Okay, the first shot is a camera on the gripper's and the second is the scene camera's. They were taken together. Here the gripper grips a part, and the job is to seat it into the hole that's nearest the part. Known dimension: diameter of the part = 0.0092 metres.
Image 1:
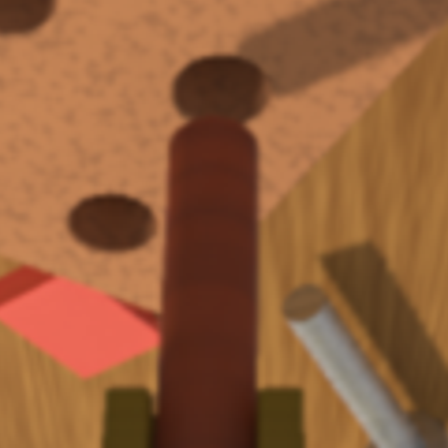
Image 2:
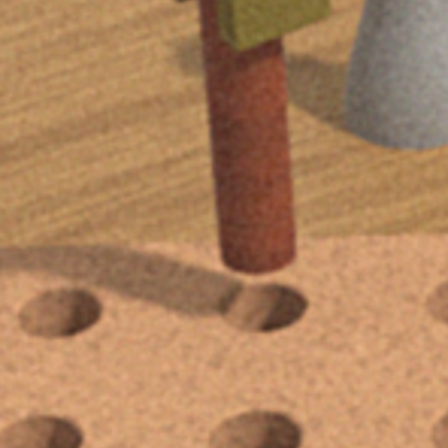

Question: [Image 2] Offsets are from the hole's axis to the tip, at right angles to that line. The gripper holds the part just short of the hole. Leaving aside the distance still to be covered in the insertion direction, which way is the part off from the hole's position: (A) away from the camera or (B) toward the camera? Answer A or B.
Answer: B
